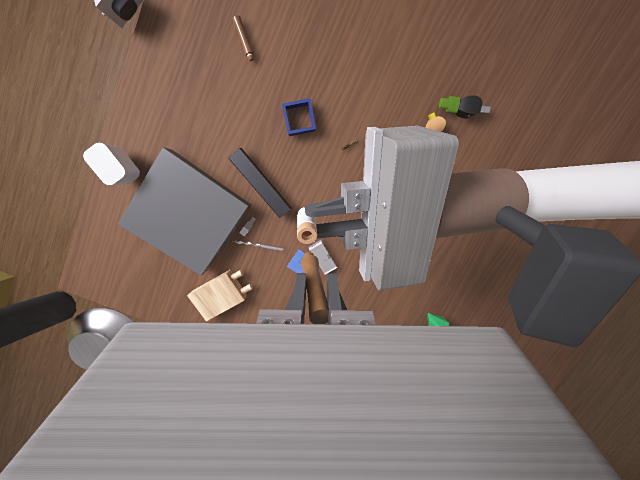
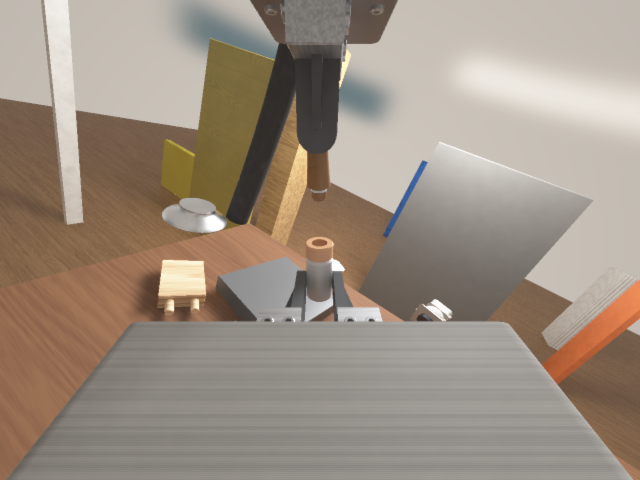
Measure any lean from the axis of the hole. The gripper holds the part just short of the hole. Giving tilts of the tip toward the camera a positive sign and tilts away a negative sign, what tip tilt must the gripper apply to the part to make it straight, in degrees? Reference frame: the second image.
+5.5°
